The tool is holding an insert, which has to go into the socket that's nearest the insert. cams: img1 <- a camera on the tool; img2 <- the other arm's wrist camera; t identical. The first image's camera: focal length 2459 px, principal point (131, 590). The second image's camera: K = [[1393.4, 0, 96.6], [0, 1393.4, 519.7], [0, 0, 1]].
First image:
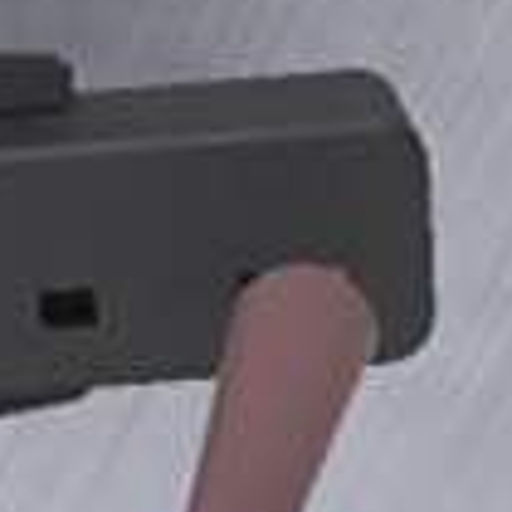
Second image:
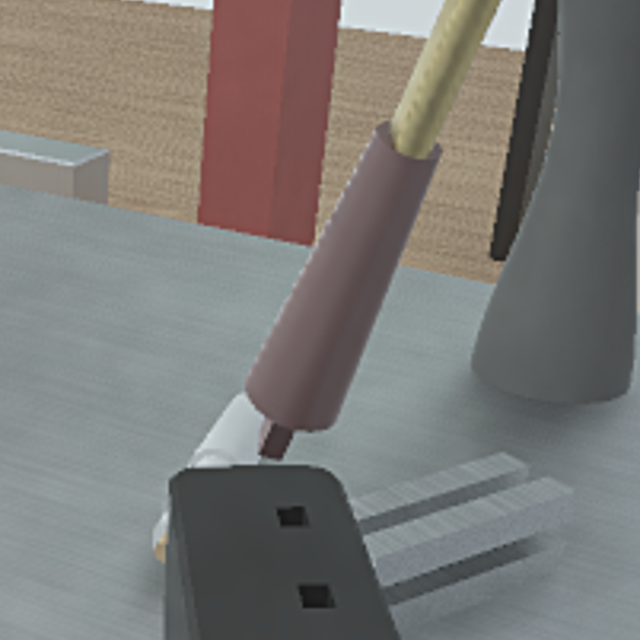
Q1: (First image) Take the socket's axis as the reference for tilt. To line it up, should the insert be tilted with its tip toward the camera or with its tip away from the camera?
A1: Tilt it 12° with its tip away from the camera.
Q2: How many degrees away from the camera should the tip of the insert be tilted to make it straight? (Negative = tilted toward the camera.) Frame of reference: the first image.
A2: 12°
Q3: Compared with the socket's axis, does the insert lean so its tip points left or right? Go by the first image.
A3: right
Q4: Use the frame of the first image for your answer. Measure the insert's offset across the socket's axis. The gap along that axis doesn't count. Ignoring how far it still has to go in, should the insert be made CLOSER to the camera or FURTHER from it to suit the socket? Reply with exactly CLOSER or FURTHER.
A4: FURTHER
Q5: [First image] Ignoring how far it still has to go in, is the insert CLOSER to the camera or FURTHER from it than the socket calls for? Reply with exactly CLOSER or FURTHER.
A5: CLOSER
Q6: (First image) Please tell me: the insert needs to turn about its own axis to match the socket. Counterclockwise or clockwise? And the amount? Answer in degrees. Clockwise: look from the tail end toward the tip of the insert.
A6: counterclockwise, 5°
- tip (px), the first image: (320, 279)
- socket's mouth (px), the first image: (269, 292)
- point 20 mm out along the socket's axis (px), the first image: (282, 357)
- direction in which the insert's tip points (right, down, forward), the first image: [0.23, -0.60, 0.77]
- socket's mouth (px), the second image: (293, 517)
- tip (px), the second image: (269, 447)
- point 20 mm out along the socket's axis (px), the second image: (305, 364)
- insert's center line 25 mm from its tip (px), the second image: (345, 280)
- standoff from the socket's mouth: 7 mm
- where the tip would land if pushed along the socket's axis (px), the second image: (265, 500)
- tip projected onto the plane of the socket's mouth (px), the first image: (314, 257)
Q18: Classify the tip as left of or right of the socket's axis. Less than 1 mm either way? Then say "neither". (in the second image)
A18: left
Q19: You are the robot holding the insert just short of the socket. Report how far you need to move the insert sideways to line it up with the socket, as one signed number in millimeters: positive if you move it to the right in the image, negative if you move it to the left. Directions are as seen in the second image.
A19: +3 mm
